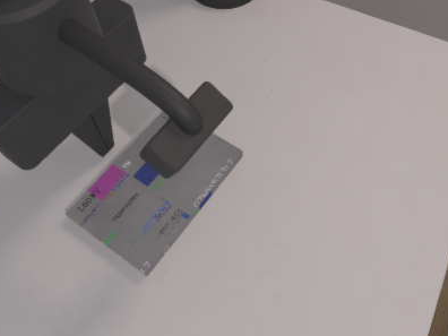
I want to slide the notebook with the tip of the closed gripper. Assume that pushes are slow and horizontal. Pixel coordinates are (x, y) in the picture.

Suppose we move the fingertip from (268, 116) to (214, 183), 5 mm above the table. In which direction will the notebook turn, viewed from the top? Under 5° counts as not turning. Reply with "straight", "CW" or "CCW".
CW
